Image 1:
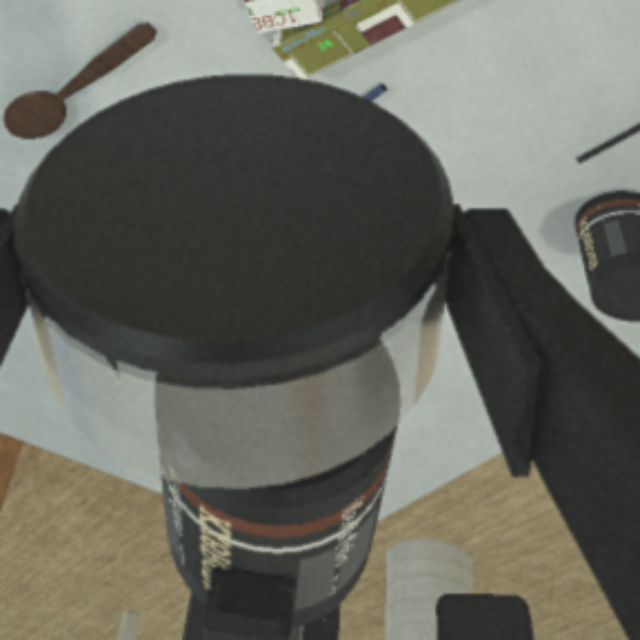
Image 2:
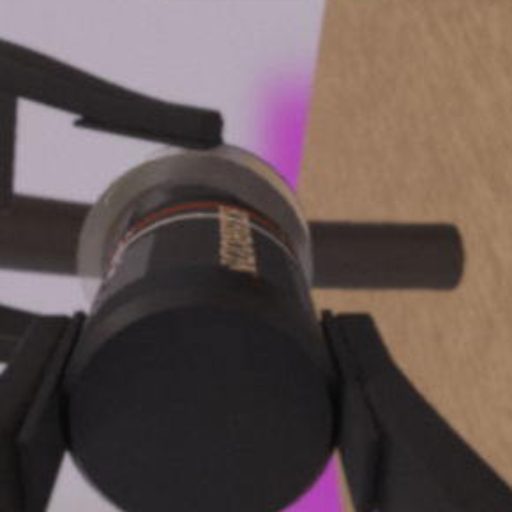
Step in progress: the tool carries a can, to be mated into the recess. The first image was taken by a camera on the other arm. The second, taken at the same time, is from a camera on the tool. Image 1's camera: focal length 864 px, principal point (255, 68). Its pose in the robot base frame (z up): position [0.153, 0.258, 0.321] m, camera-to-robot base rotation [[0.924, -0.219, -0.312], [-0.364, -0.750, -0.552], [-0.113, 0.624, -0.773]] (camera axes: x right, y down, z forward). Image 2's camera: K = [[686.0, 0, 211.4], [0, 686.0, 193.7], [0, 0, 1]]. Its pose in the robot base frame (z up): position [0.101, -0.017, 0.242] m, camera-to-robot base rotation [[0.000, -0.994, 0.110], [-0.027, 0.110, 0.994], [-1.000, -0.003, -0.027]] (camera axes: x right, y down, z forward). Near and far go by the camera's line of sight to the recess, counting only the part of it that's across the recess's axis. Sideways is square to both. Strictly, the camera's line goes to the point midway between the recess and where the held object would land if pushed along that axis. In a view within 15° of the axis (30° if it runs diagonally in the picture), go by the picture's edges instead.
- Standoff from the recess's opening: 22.9 mm
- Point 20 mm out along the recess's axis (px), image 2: (181, 298)
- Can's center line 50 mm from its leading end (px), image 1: (269, 516)
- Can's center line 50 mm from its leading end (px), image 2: (200, 420)
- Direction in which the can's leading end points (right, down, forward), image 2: [0.00, -0.28, 0.96]
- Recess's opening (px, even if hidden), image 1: (241, 307)
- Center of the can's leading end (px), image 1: (277, 378)
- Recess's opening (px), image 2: (192, 270)
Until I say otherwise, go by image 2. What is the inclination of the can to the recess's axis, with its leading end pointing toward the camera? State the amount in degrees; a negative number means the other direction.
+2.0
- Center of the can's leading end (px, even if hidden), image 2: (205, 285)
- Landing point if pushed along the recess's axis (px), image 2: (215, 254)
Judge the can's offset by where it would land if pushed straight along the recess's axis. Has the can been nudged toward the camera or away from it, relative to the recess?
Toward it
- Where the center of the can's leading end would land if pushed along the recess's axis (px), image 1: (273, 281)
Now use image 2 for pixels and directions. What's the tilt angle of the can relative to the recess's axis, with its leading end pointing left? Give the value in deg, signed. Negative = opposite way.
+6.8
